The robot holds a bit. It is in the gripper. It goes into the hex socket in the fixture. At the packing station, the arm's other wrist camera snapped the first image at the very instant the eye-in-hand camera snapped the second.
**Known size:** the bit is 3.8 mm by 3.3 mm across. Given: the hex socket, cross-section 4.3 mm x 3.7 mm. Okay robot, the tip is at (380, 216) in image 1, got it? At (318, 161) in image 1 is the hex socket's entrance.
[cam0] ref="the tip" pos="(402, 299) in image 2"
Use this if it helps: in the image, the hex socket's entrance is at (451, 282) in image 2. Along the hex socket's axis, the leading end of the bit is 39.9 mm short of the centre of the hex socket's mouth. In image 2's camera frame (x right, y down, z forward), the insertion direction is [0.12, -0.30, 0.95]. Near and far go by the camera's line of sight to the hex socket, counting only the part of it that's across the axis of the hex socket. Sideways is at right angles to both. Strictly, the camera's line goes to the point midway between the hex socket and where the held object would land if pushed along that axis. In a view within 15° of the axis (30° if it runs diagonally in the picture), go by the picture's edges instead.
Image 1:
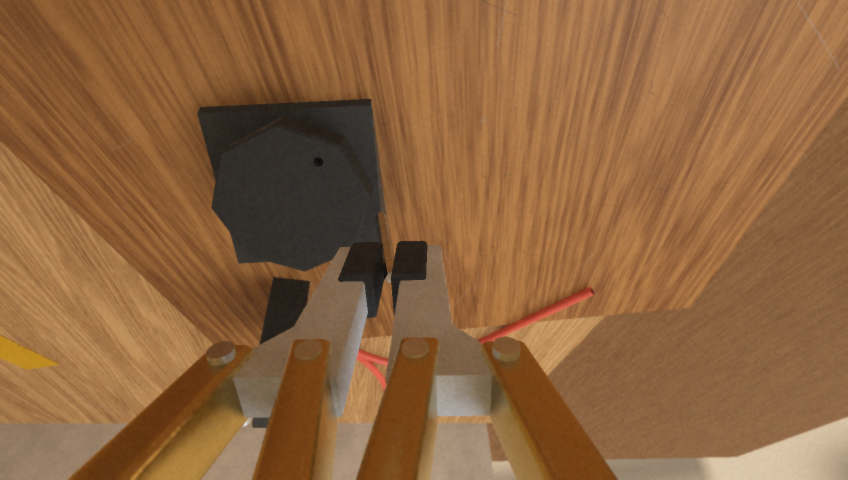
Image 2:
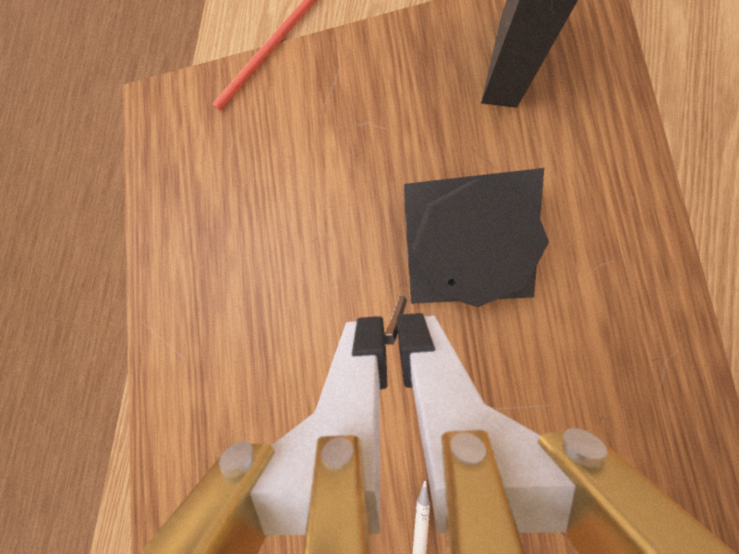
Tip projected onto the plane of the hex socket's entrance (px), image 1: (385, 176)
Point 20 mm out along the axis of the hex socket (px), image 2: (459, 295)

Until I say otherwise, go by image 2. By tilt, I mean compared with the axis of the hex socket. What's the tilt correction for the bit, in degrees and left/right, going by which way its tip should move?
6° left
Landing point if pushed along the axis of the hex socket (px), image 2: (401, 272)

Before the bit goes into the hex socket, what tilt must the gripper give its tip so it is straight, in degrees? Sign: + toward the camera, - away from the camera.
+5°

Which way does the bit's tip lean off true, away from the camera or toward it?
Away

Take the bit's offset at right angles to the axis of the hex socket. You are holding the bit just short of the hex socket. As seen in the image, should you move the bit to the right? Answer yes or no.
Yes

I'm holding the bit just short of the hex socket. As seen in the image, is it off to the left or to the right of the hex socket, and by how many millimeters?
To the left, 23 mm
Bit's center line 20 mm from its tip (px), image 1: (386, 248)

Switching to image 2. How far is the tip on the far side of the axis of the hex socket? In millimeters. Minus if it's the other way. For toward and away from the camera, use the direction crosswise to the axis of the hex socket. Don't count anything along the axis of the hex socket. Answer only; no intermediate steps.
-14
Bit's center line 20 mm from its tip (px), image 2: (396, 319)
